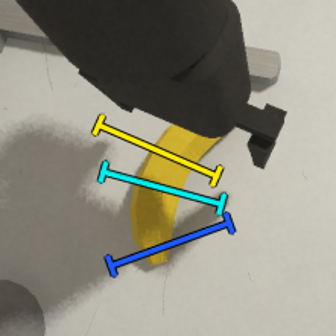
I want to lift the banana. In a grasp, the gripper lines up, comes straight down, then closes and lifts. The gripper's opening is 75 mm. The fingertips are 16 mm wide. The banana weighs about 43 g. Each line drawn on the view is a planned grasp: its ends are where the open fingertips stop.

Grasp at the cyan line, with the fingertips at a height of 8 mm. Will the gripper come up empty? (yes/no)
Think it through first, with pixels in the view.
Open fingertips: [103, 171] and [221, 204]
Way in: clear.
The fingers overlap it by 16 mm from their tips.
Width at the pads: 28 mm
Once gripped, the pads press on it head-on.
Weight: about 43 g
Center of mass: [176, 167], 15 mm horizontally from the middle of where it's gripped
The pads can hold that.
Answer: no
